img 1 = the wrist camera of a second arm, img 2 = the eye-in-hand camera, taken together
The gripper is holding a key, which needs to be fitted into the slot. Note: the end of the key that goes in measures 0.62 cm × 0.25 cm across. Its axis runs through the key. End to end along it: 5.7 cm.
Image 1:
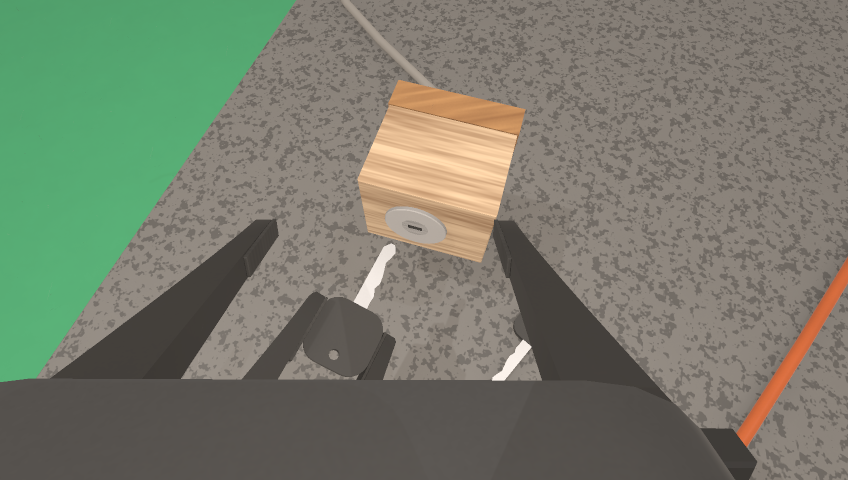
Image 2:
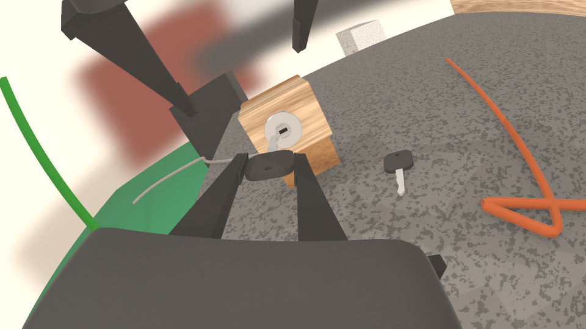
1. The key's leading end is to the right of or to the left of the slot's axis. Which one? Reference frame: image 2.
Left
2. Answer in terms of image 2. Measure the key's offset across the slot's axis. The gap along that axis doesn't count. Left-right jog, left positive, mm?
-6.7 mm
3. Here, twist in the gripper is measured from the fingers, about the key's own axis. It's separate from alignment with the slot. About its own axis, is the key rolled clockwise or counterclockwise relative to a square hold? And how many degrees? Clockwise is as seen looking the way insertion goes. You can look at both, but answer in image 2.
Hard to tell from this view: probably between 14 deg clockwise and 16 deg counterclockwise. A closer look or another angle would help.
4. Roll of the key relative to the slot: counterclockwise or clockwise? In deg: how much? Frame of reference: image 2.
Hard to tell from this view: somewhere between 32 deg clockwise and 1 deg clockwise. A closer look or another angle would help.
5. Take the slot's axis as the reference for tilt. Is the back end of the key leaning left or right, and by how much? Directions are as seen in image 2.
Left, 8°
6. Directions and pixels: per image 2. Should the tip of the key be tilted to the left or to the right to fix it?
The tip should be tilted to the left.
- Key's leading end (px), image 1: (392, 245)
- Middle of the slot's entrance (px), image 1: (414, 227)
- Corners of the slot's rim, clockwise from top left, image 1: (407, 224), (421, 228), (421, 231), (407, 227)
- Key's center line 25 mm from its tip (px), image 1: (365, 295)
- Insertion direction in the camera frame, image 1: [0.28, -0.86, 0.43]
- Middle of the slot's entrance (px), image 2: (283, 130)
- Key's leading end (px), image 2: (275, 136)
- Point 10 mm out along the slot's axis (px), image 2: (284, 134)
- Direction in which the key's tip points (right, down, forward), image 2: [0.00, -0.44, 0.90]
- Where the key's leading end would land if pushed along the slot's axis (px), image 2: (274, 131)
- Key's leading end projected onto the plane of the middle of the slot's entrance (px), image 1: (401, 221)
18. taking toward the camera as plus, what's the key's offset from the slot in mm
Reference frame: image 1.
+1.7 mm
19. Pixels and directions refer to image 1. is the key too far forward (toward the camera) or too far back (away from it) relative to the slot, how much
too far forward, 1.7 mm
